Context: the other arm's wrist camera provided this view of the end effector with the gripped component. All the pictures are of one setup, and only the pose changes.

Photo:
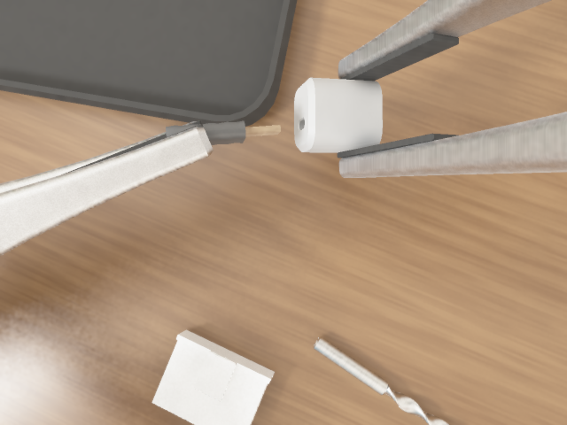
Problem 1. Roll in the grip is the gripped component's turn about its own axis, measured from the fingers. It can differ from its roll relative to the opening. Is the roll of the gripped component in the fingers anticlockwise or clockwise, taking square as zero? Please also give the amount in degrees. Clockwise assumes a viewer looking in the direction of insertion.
Anticlockwise, 17°
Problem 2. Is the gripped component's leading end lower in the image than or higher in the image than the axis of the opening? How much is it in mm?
Lower, 1.7 mm
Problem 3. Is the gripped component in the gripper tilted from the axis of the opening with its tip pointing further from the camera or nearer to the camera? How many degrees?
0°
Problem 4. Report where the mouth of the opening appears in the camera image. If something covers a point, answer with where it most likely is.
(301, 124)

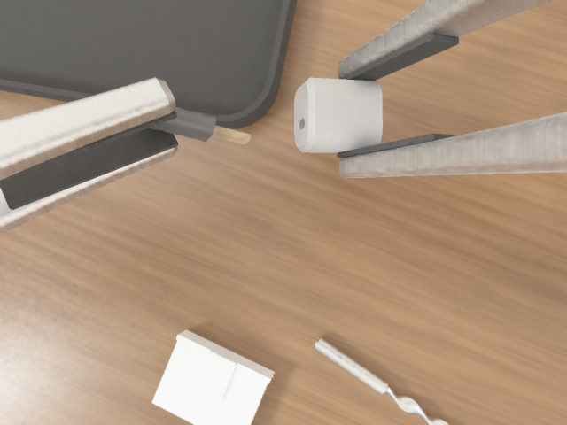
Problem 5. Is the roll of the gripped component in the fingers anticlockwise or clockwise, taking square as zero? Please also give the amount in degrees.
Clockwise, 13°
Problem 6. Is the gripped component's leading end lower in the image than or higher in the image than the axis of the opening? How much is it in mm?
Lower, 4.6 mm
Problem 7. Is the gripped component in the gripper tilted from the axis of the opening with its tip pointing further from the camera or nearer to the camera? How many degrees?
Further, 6°
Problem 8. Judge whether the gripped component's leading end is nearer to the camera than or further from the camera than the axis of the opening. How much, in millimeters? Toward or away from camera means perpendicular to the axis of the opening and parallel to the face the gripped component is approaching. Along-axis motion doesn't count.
Nearer, 5.5 mm
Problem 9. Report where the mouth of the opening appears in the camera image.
(301, 124)

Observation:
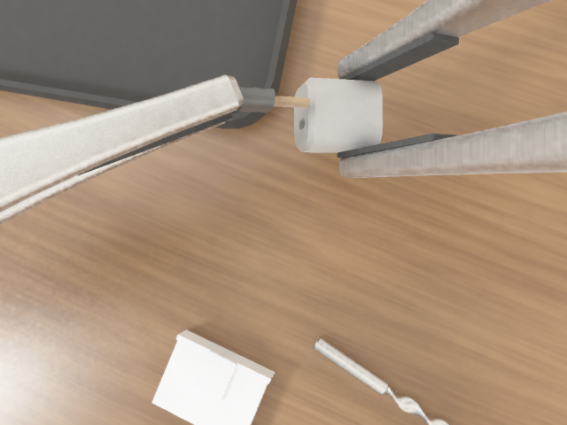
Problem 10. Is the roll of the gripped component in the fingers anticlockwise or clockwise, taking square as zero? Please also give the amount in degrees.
0°
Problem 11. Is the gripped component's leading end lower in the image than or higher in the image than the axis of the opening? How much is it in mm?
Higher, 6.1 mm
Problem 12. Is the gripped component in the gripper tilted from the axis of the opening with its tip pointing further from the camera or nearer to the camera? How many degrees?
Further, 3°
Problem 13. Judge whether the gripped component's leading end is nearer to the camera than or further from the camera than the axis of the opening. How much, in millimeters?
Nearer, 9.1 mm
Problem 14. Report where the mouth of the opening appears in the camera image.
(301, 124)
